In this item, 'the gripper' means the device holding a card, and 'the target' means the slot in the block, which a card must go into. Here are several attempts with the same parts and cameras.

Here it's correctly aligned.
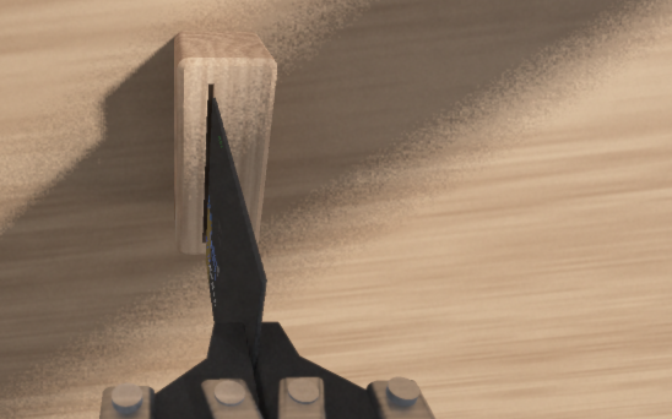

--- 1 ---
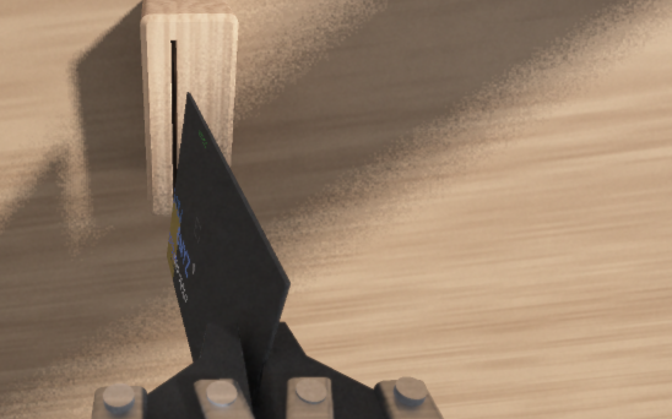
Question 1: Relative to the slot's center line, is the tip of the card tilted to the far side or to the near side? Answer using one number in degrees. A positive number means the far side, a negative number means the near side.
-2
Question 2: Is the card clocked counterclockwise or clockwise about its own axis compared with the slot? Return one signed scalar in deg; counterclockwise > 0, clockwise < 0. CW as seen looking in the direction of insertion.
-7
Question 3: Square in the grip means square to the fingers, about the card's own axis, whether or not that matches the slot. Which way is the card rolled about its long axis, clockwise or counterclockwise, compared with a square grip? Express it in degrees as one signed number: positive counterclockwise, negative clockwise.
-6
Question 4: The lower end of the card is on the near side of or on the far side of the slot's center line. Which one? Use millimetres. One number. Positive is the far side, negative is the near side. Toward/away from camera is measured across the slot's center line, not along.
7
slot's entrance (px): [174, 130]

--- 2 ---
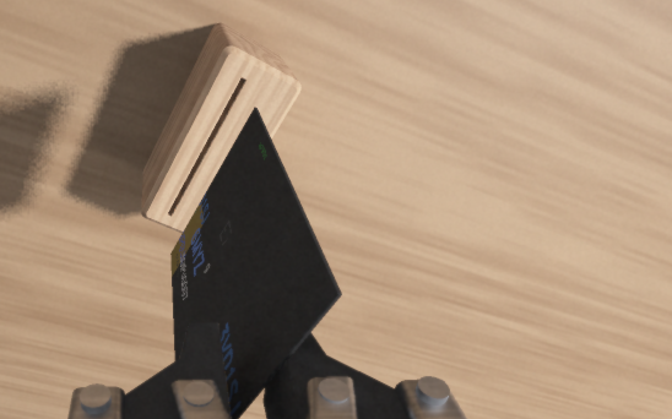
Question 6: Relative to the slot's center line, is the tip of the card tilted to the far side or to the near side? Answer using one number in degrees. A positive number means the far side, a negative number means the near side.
0
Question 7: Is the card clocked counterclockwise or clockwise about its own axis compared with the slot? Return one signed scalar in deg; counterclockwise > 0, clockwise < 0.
0
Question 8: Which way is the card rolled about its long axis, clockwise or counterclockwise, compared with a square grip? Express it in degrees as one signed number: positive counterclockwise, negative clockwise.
-26
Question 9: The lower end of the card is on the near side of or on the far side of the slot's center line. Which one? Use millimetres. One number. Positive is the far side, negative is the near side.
0
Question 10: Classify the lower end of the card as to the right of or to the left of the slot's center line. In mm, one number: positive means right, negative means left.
0
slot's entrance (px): [203, 152]

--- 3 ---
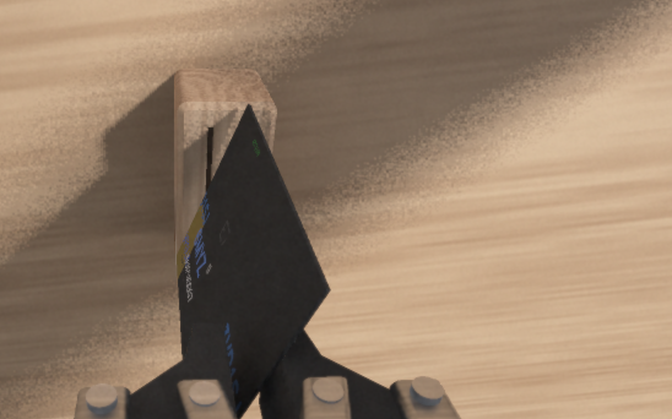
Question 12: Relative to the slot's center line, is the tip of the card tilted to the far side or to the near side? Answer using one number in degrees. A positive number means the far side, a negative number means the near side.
0
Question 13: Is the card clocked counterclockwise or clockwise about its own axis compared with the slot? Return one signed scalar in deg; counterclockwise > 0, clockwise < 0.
-21
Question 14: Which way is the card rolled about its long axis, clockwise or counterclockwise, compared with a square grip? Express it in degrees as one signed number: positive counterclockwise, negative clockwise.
-21
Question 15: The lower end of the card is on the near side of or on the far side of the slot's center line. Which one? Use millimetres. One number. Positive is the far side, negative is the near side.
-10
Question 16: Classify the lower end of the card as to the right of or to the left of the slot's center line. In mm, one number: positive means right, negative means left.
2
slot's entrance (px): [207, 210]

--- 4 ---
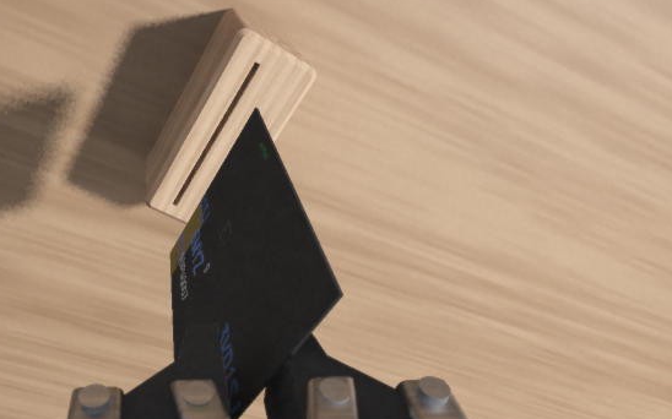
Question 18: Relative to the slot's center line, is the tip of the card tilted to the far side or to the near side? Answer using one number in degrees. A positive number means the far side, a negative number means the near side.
-1
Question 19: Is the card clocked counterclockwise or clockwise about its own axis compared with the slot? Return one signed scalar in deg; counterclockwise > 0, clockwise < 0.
1
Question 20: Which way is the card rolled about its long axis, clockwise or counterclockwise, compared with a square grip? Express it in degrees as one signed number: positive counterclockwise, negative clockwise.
-27
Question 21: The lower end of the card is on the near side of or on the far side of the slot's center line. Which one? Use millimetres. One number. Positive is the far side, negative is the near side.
6
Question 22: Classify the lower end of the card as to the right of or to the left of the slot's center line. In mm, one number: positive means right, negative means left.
-4
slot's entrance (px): [212, 139]

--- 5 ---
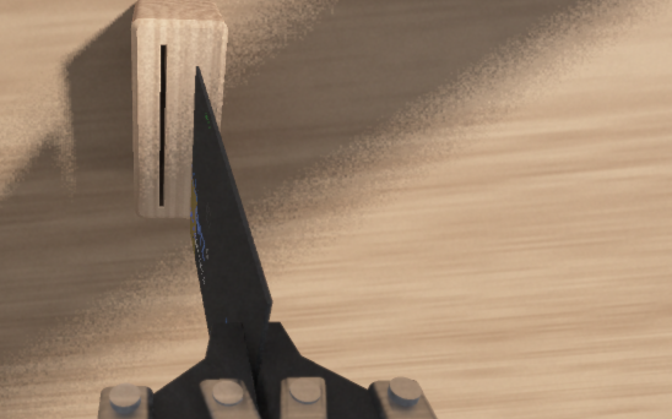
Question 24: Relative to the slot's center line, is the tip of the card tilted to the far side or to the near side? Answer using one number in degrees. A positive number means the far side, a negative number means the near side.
-8
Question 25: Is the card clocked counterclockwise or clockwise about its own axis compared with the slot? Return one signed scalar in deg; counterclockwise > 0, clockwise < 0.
1
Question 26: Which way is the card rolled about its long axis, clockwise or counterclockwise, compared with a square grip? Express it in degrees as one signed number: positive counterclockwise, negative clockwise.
0
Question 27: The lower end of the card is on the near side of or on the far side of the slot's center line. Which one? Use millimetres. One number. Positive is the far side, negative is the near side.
-1
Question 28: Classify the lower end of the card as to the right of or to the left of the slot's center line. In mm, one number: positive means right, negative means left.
9
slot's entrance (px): [162, 133]

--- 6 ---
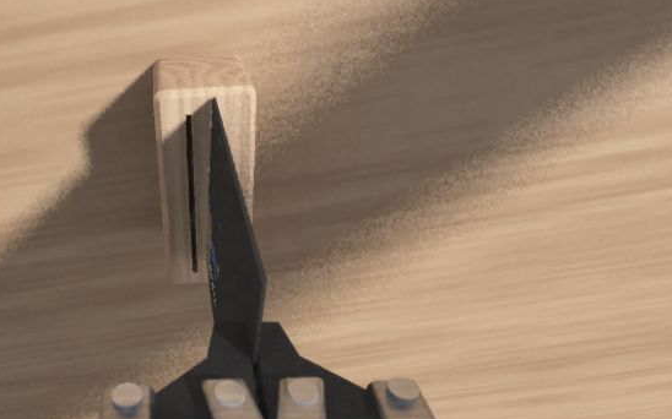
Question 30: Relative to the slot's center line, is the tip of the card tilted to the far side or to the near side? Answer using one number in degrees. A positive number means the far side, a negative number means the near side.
0
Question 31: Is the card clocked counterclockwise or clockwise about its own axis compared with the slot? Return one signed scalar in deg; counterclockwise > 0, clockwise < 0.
-3
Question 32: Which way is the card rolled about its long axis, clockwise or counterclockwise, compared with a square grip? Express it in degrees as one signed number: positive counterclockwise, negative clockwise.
0
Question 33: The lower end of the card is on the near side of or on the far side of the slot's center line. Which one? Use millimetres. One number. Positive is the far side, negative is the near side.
-5
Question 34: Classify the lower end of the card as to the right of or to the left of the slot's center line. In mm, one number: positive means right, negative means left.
6
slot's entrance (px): [192, 201]
